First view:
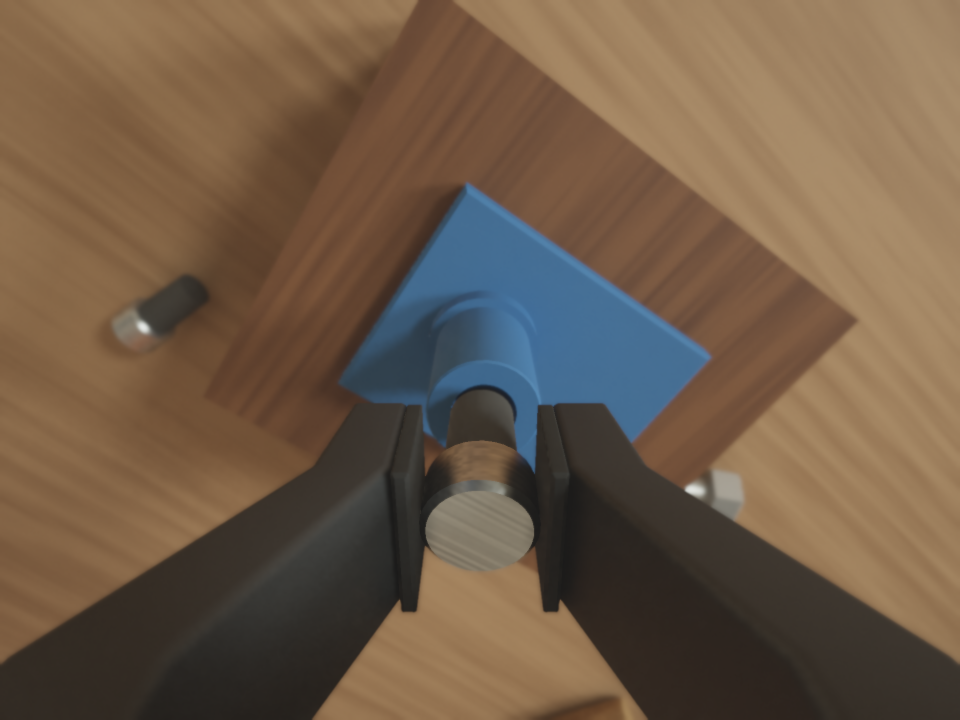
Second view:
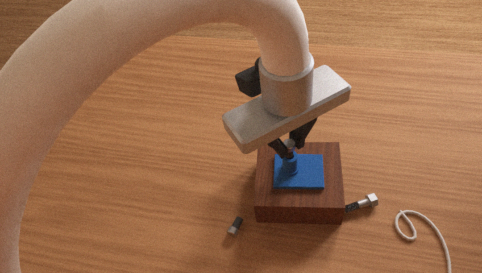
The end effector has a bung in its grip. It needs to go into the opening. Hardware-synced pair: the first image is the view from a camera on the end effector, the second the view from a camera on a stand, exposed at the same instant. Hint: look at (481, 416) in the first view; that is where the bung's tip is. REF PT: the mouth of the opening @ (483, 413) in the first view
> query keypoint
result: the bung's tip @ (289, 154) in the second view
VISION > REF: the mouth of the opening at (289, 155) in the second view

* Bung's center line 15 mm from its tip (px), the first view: (480, 469)
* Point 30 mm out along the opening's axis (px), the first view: (485, 524)
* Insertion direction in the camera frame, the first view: [0.00, -0.42, 0.91]
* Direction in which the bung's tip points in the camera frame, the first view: [0.01, -0.47, 0.88]
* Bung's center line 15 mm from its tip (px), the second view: (289, 148)
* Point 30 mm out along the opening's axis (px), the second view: (289, 143)
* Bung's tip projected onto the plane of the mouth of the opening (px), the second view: (289, 155)
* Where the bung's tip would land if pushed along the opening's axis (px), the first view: (481, 409)
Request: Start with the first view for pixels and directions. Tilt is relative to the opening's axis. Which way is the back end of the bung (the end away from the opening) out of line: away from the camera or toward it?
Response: Away from the camera
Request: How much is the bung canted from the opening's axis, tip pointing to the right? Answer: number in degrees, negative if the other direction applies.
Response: +1
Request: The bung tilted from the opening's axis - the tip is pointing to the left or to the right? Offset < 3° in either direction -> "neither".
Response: neither
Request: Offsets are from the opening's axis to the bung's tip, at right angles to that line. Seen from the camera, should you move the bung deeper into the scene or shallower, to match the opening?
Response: Deeper
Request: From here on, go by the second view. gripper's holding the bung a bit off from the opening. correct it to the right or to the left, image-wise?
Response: to the right
